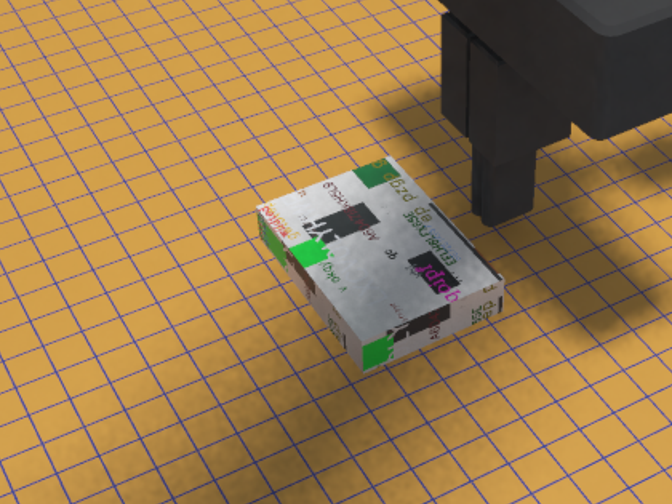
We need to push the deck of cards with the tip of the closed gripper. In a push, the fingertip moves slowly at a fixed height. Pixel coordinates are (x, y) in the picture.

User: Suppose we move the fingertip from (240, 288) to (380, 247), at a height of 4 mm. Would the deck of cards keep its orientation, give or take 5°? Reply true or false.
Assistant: false
